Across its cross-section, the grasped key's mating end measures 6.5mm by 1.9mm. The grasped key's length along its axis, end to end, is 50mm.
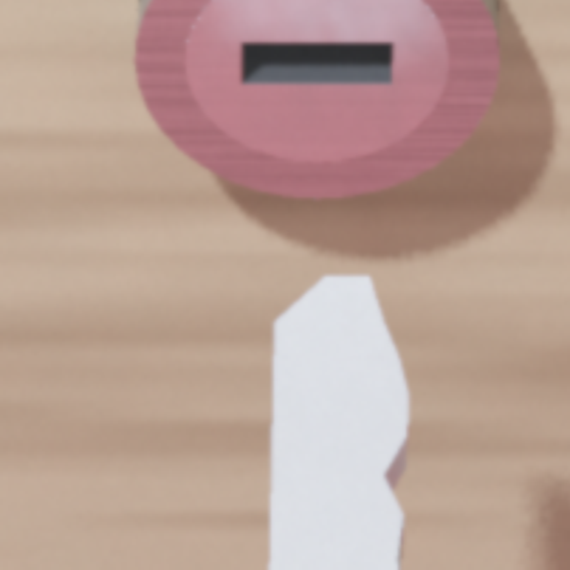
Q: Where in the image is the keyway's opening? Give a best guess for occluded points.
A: [317, 62]
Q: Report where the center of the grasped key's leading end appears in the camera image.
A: [347, 292]
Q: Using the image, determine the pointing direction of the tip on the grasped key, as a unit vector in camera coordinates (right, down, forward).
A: [0.00, -0.49, 0.87]
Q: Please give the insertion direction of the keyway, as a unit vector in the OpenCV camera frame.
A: [0.00, -0.53, 0.85]
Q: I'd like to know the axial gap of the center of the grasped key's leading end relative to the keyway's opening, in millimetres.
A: 10 mm
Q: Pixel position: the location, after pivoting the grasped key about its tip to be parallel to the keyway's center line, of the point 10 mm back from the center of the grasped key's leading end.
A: [347, 458]
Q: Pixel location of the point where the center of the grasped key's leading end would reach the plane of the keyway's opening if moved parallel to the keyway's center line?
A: [347, 146]
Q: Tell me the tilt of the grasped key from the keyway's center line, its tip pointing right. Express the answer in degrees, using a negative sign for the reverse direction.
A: -0.3
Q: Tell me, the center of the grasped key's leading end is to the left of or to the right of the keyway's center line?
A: right
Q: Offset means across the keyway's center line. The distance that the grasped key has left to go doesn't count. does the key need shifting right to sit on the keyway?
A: no
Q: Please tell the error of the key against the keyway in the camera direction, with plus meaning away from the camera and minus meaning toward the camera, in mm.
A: +5 mm
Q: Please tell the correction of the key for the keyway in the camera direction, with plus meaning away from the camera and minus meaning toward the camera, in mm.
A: -5 mm
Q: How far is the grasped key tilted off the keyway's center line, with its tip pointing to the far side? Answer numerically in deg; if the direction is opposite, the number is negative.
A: 2.5
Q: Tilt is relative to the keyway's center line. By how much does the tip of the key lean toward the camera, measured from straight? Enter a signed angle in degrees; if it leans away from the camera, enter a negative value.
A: -2.5°
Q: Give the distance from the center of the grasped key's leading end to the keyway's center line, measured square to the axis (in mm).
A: 6 mm
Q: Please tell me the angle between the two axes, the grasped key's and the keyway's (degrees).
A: 2.5 deg
